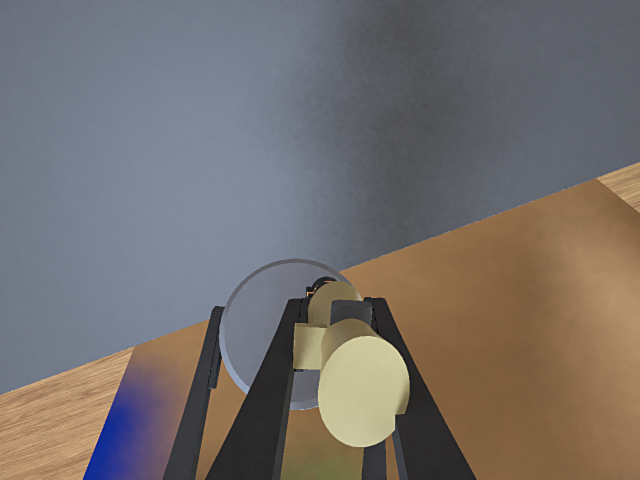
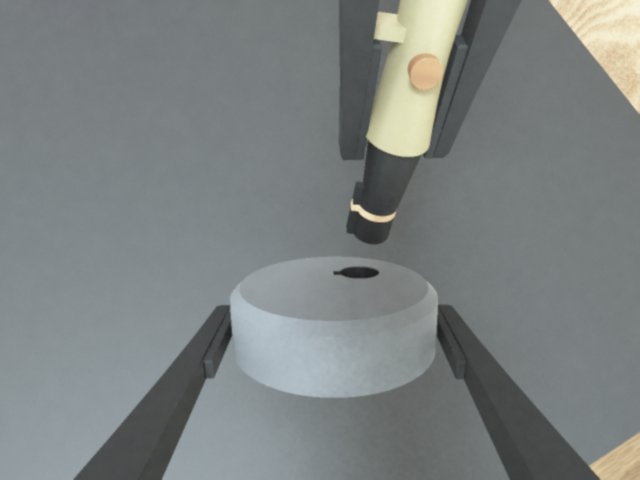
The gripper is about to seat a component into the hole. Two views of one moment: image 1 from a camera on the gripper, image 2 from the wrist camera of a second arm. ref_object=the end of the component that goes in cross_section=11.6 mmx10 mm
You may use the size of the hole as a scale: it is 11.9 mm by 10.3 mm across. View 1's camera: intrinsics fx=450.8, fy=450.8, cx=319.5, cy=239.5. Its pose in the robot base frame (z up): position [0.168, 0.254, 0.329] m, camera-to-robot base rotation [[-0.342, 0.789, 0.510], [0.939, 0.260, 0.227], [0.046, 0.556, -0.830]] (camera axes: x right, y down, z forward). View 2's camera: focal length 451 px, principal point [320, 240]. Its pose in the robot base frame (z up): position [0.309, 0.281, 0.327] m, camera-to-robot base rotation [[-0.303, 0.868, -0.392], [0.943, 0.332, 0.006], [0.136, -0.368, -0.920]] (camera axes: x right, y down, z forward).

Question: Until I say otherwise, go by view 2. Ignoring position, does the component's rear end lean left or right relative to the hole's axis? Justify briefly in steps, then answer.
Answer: Tip at [369, 232]
50 mm back along its center line: [421, 42]
If it were straight, that would be at [371, 34]
The difference has a component of 43.6 px right
At about 4.55 px/mm, that's 43.6 / 4.55 = 9.6 mm
Its rear end leans asin(9.6 / 50) = 11° that way, so its tip points left
=> right
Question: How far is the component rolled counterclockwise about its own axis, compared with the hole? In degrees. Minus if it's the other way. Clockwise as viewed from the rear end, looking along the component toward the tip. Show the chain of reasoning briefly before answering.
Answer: Across its tip, its midline runs from [350, 230] to [389, 234]
Matched to the hole, that would run from [350, 231] to [389, 234]
So it's rolled about 1° clockwise
=> -1
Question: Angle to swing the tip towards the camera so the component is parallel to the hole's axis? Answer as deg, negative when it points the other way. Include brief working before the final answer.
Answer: If it were straight, the component would be seen about 77° from end-on
It's seen about 52° from end-on
Its rear end leans 77 - 52 = 25° towards the camera, so its tip points away from the camera
=> +25
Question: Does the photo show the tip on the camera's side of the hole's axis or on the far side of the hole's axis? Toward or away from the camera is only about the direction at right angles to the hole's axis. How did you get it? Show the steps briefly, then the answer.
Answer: View 2: tip at [369, 232], hole at [359, 272]
View 1: tip at [326, 291], hole at [316, 307]
Let g be the gap along the axis, d the offset away from view 2's camera, and s the offset to the right in view 2
s ≈ 2.8 mm
In view 2 it looks 10.7 mm out along the axis: 0.95 g + 0.31 d = 10.7
In view 1 it looks 4.5 mm out along the axis: 0.22 g + 0.9 d - 0.38 s = 4.5
Solving: g = 10.0 mm, d = 3.7 mm
=> far side
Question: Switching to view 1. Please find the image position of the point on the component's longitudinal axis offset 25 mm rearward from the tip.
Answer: [334, 312]
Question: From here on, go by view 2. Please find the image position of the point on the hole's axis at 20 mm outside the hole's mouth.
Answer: [359, 198]
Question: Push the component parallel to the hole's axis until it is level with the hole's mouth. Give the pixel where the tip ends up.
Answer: [369, 268]
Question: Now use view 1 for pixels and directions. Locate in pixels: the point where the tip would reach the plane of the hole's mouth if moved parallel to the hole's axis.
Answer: [326, 298]
